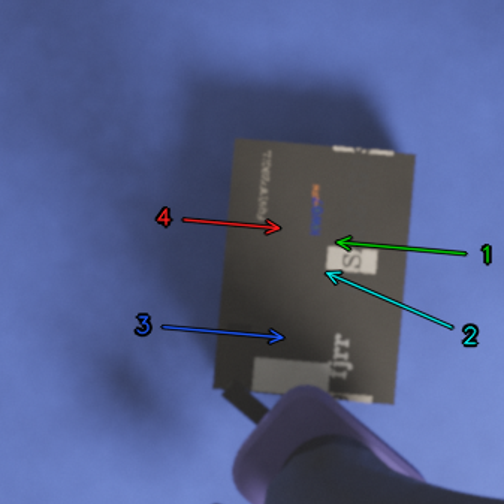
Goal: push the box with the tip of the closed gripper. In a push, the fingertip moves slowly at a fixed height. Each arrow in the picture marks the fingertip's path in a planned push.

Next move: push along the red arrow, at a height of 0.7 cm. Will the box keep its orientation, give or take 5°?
No.

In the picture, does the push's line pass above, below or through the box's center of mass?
Above it

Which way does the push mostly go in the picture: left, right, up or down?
right

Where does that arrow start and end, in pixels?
From [183, 219] to [278, 228]
